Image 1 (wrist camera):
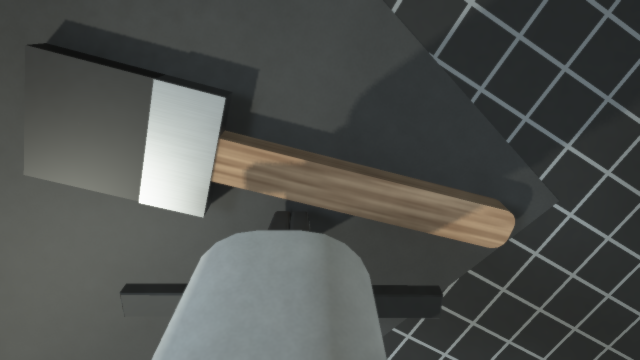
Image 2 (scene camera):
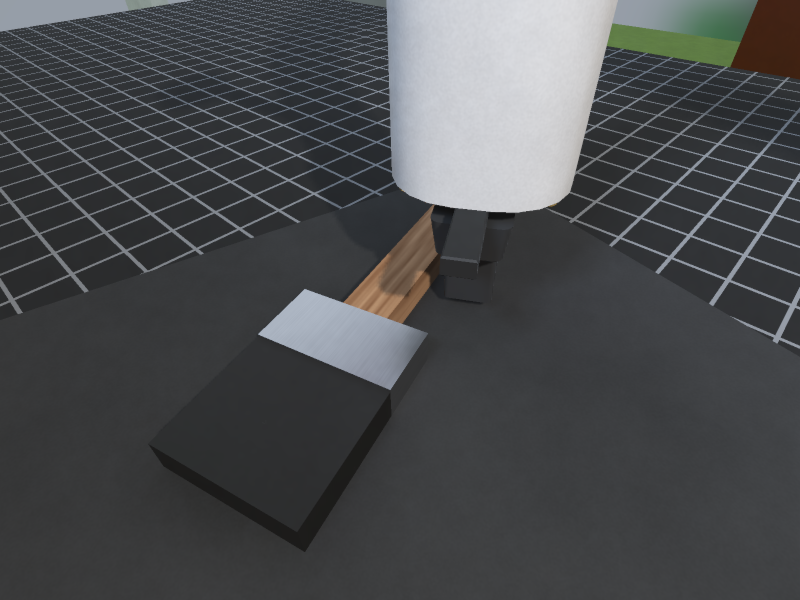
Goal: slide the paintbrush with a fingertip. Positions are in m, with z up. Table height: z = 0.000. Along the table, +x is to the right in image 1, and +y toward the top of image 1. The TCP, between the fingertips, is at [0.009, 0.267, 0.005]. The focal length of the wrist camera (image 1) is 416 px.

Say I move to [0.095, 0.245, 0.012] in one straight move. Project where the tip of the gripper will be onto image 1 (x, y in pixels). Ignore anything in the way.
[488, 281]

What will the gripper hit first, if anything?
Nothing
